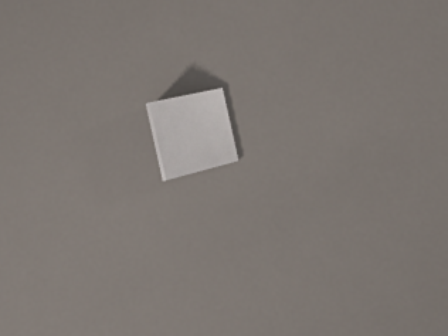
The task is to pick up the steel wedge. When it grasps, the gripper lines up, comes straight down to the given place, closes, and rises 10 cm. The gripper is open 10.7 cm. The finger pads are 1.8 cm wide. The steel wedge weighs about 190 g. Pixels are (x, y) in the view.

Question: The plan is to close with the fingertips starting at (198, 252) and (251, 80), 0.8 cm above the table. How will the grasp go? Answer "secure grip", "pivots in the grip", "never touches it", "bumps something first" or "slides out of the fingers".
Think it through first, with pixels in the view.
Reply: Way in: clear.
The fingers overlap it by 0.4 cm from their tips.
They meet a corner or a slope.
That's too steep for friction to hold.
Answer: slides out of the fingers
